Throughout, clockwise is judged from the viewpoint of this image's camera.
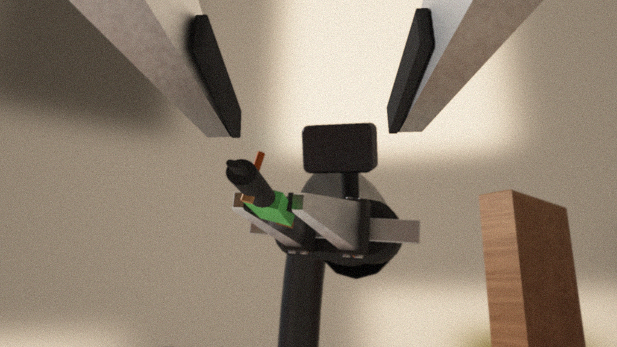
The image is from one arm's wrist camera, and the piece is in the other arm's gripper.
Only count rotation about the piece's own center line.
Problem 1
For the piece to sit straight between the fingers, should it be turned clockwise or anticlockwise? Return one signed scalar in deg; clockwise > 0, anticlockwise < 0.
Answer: -10
